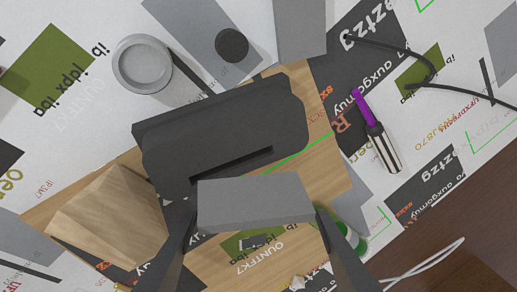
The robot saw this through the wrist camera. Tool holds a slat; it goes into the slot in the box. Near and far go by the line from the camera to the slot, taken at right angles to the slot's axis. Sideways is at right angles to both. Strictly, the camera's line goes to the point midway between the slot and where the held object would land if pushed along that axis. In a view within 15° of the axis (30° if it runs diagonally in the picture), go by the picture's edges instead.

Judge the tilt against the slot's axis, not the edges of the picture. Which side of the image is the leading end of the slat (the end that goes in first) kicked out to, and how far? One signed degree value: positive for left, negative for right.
-9°

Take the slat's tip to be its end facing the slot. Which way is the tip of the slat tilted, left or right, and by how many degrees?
Right, 9 degrees

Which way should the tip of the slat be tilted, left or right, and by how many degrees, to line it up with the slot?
Left, 9 degrees

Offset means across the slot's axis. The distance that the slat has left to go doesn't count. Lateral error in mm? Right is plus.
5.4 mm

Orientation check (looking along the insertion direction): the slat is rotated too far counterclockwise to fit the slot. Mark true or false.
False

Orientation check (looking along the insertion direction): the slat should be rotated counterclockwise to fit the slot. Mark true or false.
True

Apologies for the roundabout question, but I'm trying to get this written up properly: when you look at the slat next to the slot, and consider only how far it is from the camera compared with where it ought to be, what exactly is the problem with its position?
It's too close to the camera

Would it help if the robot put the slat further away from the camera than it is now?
Yes

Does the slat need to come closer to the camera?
No.
